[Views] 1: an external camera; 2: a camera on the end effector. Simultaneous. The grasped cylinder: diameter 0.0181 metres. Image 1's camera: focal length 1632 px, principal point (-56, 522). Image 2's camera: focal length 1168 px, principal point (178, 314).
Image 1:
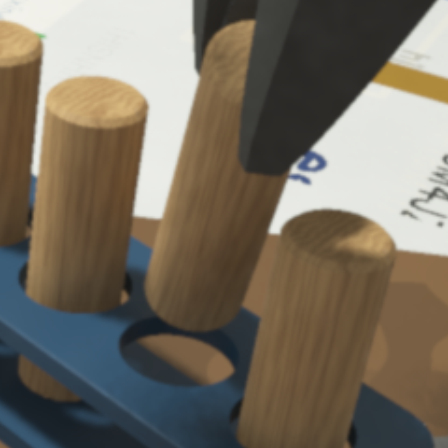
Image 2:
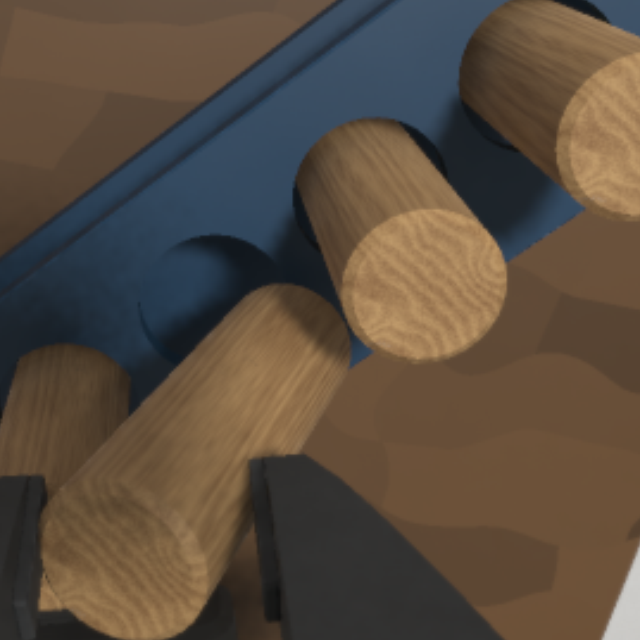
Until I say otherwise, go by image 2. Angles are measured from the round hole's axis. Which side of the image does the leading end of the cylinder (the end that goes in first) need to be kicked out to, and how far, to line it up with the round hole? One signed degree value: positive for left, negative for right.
21°
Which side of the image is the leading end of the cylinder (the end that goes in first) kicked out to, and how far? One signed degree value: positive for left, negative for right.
-21°
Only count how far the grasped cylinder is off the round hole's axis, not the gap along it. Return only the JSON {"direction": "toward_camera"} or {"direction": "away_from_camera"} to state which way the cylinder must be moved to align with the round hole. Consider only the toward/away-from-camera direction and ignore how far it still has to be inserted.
{"direction": "toward_camera"}
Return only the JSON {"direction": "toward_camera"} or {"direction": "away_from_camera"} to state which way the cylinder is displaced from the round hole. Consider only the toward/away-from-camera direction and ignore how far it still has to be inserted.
{"direction": "away_from_camera"}
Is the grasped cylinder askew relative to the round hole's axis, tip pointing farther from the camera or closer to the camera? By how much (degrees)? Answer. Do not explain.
Farther, 5°
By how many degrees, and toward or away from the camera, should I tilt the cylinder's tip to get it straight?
5 degrees, toward the camera.
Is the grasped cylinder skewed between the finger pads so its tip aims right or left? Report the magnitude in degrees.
Right, 21°
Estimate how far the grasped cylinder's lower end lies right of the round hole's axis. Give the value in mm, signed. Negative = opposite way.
+10
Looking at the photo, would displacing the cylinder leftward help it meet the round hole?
Yes
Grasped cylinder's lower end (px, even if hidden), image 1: (193, 292)
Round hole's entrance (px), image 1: (178, 350)
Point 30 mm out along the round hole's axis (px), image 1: (204, 204)
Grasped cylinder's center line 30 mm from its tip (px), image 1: (225, 189)
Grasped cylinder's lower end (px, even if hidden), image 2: (289, 342)
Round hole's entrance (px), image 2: (213, 306)
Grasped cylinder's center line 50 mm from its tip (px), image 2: (155, 515)
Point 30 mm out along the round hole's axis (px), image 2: (222, 398)
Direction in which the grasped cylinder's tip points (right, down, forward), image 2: [0.36, -0.34, 0.87]
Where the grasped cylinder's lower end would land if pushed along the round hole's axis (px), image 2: (286, 327)
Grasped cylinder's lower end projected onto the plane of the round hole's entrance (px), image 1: (189, 316)
